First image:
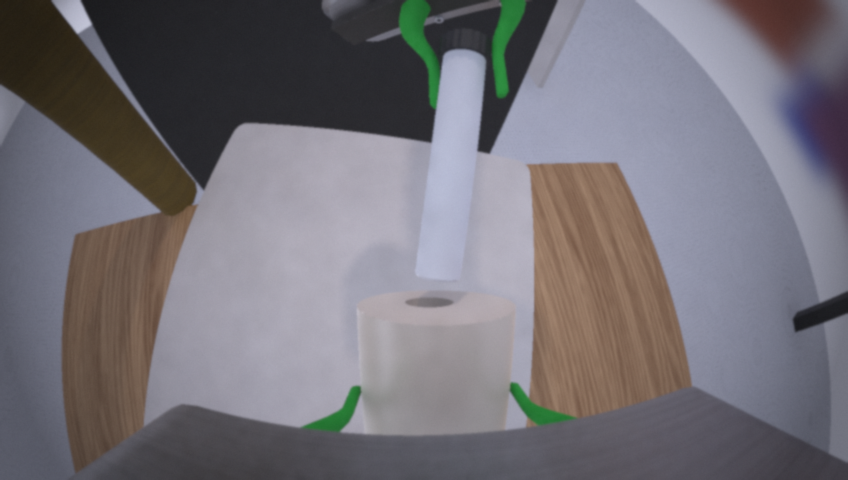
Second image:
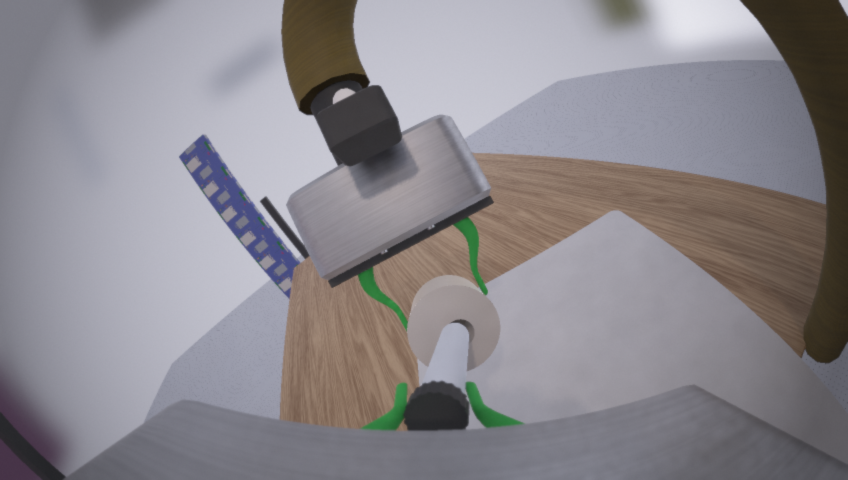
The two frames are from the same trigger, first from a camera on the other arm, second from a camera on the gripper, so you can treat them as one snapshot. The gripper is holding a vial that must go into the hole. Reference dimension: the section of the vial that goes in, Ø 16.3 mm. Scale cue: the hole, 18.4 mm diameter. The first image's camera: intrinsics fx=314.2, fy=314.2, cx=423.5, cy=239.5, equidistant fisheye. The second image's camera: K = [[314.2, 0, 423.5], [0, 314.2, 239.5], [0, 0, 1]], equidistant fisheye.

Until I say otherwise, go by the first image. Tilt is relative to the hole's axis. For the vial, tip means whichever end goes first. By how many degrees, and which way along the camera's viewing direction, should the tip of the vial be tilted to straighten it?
4.0° toward the camera
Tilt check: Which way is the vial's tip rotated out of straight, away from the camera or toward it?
The tip is rotated 4.0° away from the camera.
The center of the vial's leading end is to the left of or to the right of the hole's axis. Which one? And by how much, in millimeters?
Right, 2.8 mm
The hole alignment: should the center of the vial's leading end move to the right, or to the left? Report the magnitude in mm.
Left, 2.8 mm
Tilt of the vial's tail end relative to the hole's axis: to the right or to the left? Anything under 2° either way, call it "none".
Right
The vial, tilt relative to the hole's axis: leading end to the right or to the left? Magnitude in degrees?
Left, 7.4°
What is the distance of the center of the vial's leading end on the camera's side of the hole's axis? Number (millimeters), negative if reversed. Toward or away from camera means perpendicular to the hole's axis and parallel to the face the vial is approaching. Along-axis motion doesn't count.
3.1
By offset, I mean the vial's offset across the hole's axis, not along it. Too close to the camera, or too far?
Too close.
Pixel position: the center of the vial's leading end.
[437, 277]
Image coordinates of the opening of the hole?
[429, 302]
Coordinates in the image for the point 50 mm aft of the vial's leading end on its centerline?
[455, 140]
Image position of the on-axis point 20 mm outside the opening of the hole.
[429, 248]
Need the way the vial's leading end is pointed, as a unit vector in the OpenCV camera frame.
[-0.13, 0.99, 0.08]
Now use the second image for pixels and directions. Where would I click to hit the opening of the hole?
[459, 333]
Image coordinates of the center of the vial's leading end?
[455, 335]
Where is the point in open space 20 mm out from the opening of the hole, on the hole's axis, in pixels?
[463, 344]
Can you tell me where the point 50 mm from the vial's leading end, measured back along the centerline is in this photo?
[447, 369]
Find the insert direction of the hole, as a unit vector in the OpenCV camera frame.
[0.01, 0.00, 1.00]
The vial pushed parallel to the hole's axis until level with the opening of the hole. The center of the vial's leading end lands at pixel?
[453, 331]
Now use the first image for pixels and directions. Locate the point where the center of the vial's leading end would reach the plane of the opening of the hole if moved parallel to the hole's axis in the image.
[437, 303]
